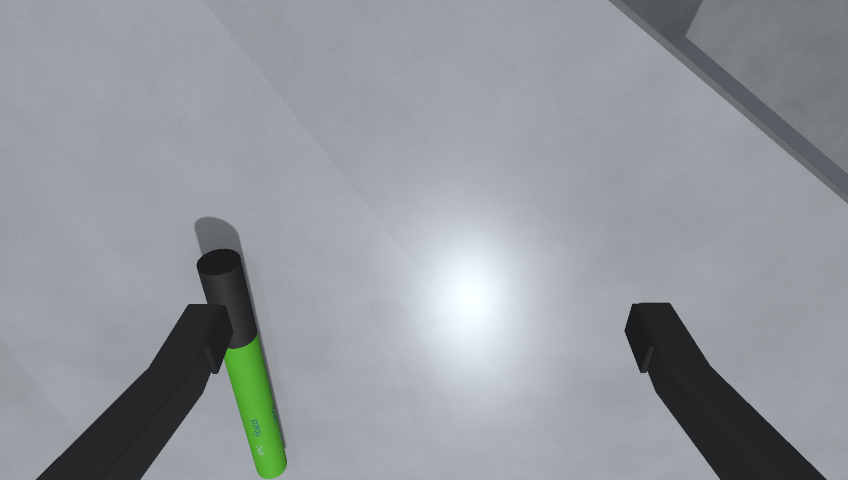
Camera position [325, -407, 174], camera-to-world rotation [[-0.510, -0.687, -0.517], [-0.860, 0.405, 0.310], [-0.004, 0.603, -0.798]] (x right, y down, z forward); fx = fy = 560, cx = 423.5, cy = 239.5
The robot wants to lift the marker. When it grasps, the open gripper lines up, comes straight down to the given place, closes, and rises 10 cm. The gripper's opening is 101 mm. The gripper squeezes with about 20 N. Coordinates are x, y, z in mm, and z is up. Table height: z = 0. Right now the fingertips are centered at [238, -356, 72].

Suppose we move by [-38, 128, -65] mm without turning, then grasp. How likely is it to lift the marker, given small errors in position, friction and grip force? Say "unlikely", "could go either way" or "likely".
likely

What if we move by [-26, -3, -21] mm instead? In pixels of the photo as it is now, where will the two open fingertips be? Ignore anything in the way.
[315, 317] and [644, 316]

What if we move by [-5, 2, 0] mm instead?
[236, 333] and [625, 332]

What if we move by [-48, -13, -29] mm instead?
[384, 329] and [688, 328]

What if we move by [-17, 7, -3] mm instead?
[257, 357] and [621, 357]

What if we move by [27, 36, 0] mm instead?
[48, 303] and [452, 302]

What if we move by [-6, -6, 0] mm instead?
[264, 324] and [658, 323]

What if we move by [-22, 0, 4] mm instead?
[282, 377] and [657, 377]

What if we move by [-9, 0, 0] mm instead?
[253, 339] and [638, 338]
